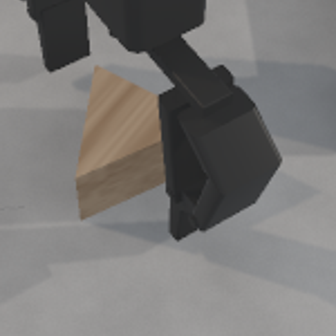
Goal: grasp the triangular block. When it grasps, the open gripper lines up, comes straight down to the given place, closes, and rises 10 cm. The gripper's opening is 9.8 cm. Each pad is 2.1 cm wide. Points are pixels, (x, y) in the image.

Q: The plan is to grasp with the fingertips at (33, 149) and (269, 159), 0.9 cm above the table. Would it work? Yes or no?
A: Yes
